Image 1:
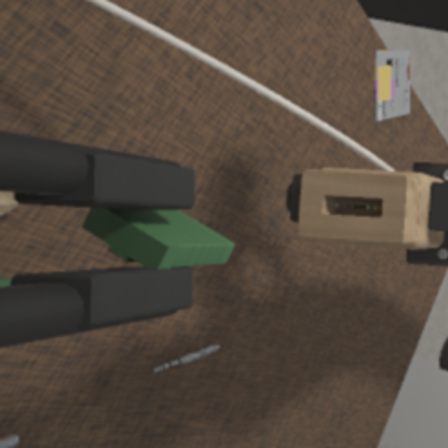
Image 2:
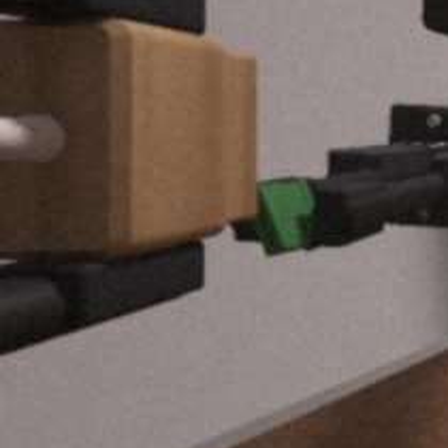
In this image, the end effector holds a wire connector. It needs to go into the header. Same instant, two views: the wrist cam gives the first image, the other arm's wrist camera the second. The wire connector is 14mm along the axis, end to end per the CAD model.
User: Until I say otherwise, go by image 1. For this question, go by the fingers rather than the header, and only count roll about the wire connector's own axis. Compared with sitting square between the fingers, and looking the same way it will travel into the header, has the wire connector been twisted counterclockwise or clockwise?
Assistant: clockwise
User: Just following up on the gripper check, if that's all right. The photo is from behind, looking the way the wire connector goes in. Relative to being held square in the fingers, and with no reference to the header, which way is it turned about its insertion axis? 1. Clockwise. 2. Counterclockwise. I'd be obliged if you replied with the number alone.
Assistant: 1
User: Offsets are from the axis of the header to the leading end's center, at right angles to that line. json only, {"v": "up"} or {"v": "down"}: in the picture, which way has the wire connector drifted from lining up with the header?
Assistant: {"v": "down"}
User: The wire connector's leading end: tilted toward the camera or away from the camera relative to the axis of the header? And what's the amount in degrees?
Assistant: toward, 3.1 degrees
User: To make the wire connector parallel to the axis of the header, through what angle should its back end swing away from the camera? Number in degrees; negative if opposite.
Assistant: -3.1
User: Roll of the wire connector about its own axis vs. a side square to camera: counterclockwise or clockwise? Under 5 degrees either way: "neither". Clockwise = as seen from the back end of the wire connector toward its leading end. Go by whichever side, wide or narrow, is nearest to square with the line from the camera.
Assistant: clockwise
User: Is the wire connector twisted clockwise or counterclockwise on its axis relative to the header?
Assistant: clockwise
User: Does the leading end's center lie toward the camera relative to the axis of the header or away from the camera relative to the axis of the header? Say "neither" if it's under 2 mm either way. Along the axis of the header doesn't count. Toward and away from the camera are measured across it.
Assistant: away
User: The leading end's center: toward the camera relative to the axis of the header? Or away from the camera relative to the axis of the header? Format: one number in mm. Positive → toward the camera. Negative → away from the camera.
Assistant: -17.7
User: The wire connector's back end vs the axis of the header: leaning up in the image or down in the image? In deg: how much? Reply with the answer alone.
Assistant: down, 0.5 degrees
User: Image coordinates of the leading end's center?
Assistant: (201, 236)
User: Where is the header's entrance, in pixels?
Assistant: (352, 206)
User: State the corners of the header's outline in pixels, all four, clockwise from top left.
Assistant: (323, 194), (383, 198), (382, 217), (321, 214)
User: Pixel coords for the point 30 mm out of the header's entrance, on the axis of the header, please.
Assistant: (262, 196)
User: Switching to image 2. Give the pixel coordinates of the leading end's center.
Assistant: (262, 221)
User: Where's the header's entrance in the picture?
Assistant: (208, 137)
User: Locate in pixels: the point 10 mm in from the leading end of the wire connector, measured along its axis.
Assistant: (295, 216)
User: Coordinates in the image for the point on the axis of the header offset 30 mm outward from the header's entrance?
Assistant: (325, 136)
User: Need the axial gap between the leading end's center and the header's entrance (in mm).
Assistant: 22.7 mm
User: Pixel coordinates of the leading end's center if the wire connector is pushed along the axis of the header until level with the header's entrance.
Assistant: (158, 242)
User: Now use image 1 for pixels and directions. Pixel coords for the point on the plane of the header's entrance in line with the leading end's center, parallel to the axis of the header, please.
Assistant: (281, 235)
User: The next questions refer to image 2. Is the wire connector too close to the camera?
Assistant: No.
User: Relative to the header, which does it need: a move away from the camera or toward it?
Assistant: toward
